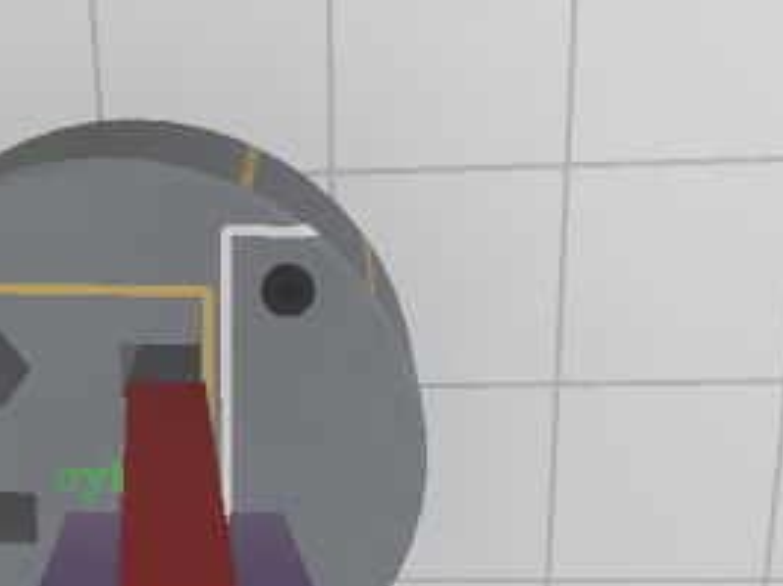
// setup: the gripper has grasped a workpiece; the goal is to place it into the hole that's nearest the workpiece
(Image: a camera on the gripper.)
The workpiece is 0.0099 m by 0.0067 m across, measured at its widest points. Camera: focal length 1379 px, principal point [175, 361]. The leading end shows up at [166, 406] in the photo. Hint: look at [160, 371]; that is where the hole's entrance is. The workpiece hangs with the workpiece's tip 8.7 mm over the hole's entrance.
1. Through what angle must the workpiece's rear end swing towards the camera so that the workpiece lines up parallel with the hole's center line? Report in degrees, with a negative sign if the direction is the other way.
-5.7

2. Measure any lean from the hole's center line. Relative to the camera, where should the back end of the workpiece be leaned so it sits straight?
Away from the camera
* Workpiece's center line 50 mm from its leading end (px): [175, 573]
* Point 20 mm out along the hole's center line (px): [143, 430]
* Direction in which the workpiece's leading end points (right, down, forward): [-0.02, -0.27, 0.96]

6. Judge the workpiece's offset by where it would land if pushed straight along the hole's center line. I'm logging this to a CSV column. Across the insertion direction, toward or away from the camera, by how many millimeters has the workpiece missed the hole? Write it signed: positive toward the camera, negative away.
-1

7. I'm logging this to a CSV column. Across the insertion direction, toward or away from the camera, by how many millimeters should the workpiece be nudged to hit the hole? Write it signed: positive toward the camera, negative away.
1
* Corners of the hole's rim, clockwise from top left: [119, 343], [200, 345], [201, 398], [121, 397]

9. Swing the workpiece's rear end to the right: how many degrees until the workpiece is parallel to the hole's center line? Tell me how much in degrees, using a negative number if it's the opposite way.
-5.4

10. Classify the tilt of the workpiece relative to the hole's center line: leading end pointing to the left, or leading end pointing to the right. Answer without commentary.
Left
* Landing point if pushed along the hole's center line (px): [172, 382]

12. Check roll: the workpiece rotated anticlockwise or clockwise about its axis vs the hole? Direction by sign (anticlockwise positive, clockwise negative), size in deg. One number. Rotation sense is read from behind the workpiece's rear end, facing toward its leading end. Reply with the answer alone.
-0.8
